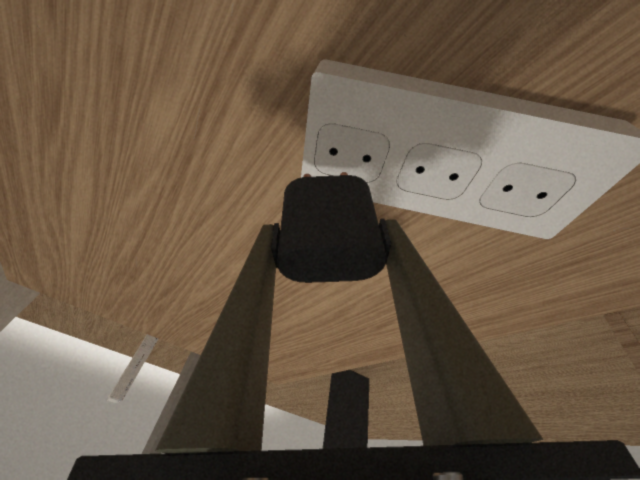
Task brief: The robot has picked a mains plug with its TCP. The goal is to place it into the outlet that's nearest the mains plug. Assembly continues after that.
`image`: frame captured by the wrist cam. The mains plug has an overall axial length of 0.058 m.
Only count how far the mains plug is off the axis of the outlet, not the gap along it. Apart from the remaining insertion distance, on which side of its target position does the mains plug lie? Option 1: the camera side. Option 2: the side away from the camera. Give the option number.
2
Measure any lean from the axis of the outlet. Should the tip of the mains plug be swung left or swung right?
It should be swung right.
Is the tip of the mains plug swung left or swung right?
It's swung left.
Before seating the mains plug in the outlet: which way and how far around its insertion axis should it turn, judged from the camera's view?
clockwise 10°
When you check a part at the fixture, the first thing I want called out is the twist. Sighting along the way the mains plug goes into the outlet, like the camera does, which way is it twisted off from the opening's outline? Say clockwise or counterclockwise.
counterclockwise
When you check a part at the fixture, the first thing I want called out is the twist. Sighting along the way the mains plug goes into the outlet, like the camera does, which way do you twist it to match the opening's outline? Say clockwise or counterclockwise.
clockwise
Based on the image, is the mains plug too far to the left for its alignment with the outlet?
Yes
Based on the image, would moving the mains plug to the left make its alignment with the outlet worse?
Yes
